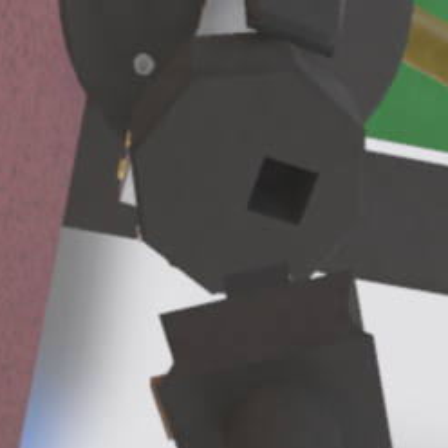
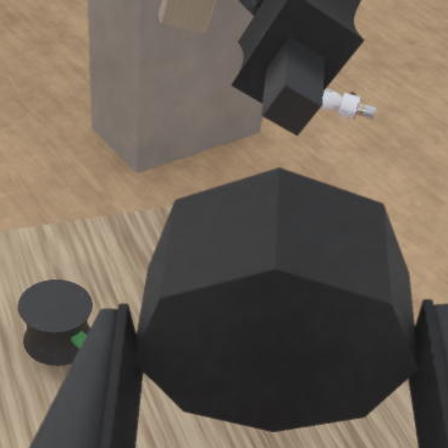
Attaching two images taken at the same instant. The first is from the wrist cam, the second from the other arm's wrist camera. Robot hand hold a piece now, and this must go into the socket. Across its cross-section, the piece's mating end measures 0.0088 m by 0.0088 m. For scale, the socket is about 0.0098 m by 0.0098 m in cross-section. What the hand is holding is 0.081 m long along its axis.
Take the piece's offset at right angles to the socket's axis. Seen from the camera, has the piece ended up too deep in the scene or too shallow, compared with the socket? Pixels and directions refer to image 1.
Too shallow

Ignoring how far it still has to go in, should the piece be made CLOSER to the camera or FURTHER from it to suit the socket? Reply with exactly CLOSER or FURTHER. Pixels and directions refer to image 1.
FURTHER

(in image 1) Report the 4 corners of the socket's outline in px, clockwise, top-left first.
[265, 155], [319, 173], [298, 226], [245, 209]

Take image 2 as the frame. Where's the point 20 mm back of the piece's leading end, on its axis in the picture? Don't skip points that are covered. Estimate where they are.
[296, 53]

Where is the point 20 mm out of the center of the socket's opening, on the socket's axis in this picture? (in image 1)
[291, 243]

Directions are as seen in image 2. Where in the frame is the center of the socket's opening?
[286, 242]

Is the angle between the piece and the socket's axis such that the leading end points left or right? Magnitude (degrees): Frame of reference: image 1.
0 degrees

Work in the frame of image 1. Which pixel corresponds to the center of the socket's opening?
[282, 191]

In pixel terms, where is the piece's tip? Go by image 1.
[262, 296]

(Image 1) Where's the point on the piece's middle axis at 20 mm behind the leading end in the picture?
[272, 368]

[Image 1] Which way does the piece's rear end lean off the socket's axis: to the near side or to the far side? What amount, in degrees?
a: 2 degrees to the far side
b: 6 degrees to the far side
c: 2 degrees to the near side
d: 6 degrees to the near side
c

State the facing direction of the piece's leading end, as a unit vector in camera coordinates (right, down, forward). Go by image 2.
[-0.08, 0.83, -0.55]

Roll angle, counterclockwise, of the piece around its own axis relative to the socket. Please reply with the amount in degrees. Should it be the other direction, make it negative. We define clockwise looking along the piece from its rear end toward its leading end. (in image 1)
32

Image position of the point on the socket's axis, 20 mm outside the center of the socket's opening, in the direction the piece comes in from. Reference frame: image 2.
[289, 157]

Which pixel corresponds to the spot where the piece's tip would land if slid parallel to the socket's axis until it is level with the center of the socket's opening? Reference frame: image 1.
[248, 179]

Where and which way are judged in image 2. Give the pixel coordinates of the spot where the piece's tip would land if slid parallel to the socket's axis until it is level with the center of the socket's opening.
[287, 269]

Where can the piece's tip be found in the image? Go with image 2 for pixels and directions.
[291, 111]

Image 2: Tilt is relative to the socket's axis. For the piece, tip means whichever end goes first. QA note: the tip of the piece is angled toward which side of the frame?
Left

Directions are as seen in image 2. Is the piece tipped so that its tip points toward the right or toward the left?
Its tip points toward the left.
